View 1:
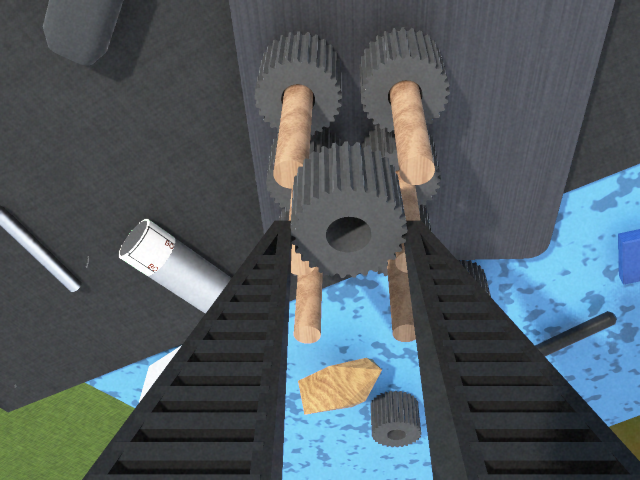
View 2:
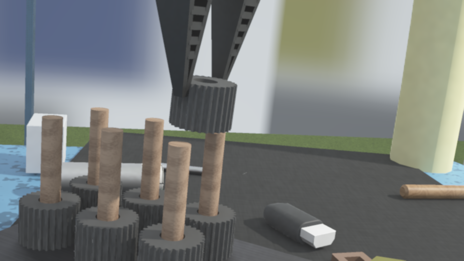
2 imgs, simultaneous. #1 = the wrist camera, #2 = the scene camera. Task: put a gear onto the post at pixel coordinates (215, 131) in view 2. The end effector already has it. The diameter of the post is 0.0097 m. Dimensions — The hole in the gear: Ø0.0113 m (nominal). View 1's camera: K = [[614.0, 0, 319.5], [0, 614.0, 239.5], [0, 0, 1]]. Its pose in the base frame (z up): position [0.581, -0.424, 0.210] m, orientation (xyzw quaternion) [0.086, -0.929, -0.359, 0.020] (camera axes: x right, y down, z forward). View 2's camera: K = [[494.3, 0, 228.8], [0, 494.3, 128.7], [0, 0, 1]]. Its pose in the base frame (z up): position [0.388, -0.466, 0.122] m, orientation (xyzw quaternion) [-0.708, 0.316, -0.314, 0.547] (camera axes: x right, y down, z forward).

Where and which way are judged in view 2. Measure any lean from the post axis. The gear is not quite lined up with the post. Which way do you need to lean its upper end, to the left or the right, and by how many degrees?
To the left, 2°
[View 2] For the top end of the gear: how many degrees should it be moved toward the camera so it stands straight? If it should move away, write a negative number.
-3°
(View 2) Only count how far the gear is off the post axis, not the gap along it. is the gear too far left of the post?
yes
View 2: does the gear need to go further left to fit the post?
no
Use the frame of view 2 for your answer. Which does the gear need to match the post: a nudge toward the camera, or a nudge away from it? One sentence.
It needs a nudge away from the camera.
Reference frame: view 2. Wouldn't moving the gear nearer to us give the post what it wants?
No
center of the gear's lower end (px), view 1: (345, 187)
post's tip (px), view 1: (290, 174)
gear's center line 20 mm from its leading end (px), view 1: (348, 233)
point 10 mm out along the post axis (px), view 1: (288, 196)
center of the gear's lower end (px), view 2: (200, 124)
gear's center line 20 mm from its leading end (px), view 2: (205, 81)
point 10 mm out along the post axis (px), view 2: (217, 111)
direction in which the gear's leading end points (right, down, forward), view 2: [-0.13, 0.96, 0.25]
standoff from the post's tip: 0.53 cm
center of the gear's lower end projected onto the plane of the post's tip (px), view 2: (199, 136)
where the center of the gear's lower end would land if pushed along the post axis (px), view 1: (345, 176)
